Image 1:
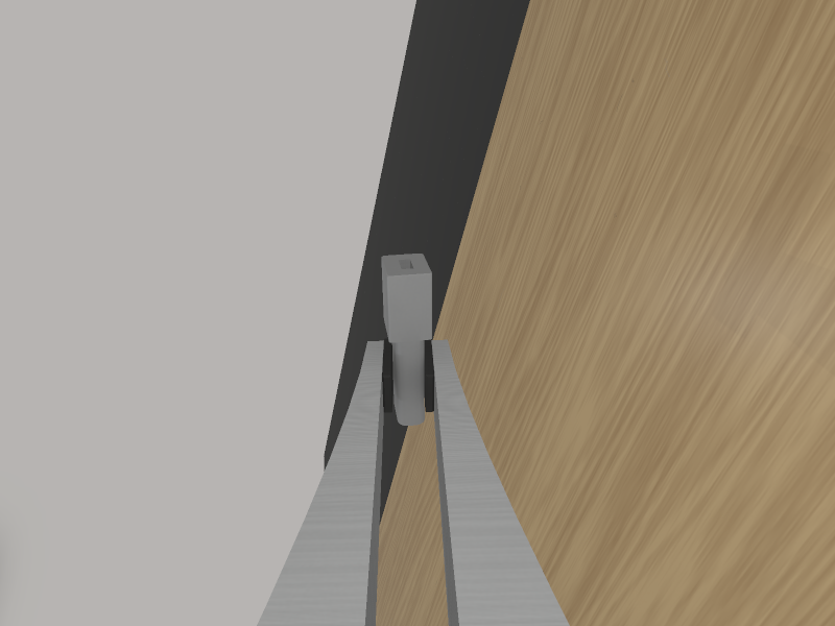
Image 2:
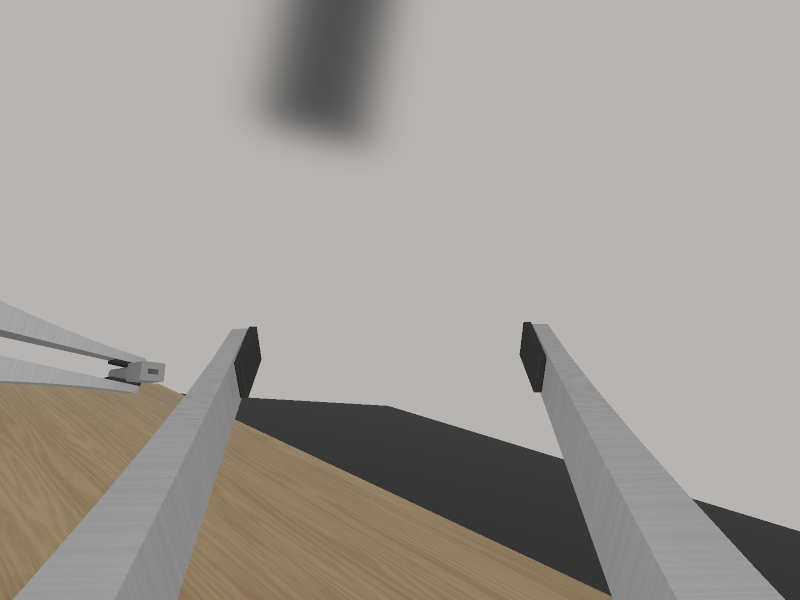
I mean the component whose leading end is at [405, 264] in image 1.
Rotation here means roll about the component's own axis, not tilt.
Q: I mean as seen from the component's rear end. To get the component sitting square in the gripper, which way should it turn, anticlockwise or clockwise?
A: Anticlockwise

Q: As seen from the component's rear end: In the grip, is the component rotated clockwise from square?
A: Yes

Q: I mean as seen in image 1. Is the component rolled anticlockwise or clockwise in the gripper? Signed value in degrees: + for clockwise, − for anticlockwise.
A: -7

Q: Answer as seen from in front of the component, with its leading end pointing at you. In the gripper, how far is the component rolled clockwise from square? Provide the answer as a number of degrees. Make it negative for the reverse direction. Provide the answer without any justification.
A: -7
